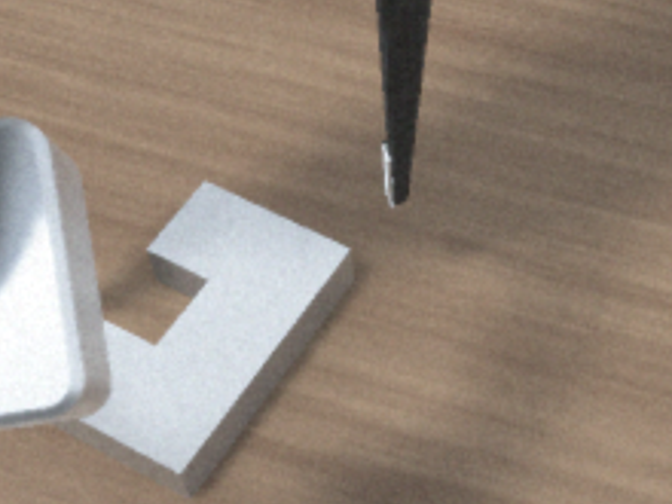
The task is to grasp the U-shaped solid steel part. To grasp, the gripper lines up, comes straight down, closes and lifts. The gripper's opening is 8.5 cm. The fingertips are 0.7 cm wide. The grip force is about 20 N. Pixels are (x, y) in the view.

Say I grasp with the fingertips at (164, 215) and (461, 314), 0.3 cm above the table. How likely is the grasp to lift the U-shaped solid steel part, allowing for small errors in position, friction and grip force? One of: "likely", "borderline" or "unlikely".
borderline
